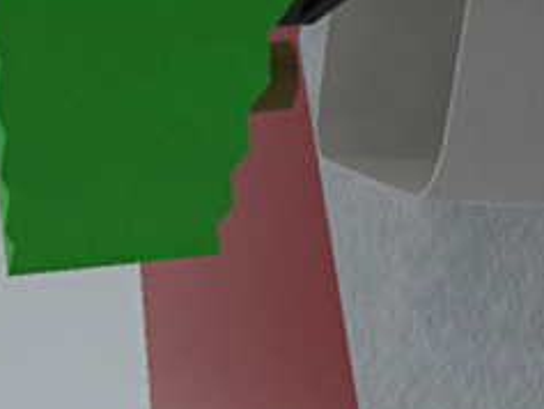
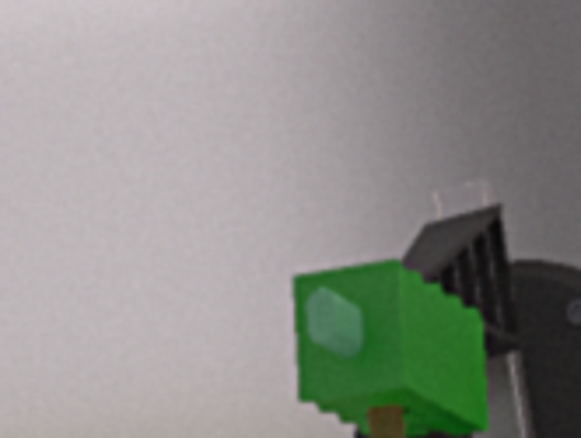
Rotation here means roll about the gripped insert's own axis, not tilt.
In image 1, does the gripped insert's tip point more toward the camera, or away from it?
Away
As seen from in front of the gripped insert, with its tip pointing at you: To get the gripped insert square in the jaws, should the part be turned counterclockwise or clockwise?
Counterclockwise
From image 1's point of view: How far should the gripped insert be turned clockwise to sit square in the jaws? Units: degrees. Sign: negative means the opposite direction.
6
